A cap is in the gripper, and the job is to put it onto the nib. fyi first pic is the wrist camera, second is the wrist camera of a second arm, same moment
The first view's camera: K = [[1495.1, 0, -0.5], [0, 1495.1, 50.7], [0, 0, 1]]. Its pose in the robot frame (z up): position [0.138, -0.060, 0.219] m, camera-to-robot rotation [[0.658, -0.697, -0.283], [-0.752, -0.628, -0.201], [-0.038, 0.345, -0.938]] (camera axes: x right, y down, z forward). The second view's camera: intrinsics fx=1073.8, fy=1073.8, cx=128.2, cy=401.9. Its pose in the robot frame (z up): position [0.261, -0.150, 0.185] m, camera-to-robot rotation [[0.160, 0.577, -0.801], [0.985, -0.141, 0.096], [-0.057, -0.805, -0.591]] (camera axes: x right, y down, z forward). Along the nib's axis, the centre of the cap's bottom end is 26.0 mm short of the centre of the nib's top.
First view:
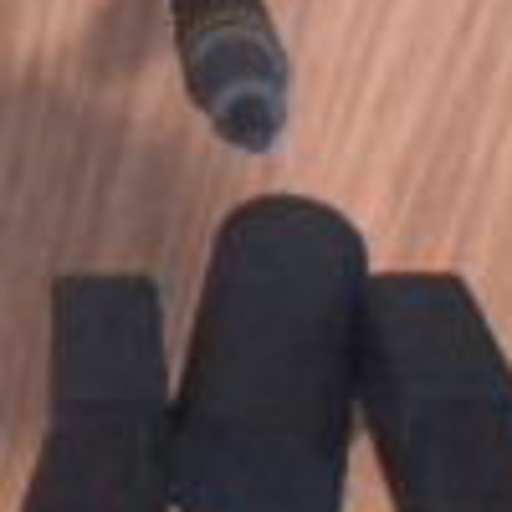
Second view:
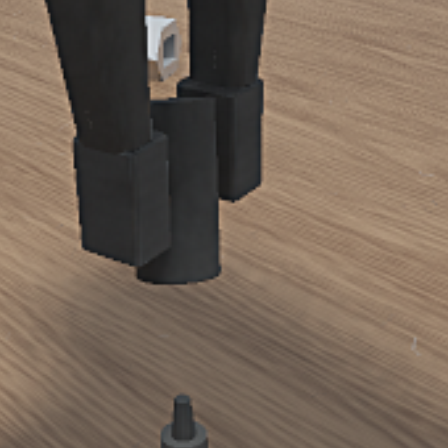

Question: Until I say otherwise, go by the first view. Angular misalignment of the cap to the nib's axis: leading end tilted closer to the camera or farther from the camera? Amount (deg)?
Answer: closer, 7.0°
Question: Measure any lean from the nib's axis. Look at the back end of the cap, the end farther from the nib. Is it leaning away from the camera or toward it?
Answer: Away
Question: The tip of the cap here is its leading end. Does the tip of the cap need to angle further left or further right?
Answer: Further left
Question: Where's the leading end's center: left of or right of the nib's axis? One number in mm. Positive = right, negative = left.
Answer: -0.1
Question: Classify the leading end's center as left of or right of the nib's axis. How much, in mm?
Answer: left, 0.1 mm
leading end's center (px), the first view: (290, 253)
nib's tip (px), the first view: (257, 142)
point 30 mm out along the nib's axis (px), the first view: (297, 273)
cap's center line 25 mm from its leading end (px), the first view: (256, 447)
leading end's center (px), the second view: (178, 275)
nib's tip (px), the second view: (182, 398)
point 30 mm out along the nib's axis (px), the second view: (177, 255)
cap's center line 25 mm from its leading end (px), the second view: (171, 125)
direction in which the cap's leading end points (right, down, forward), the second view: [0.06, 0.95, 0.32]
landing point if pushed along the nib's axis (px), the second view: (182, 398)
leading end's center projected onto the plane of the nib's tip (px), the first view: (256, 142)
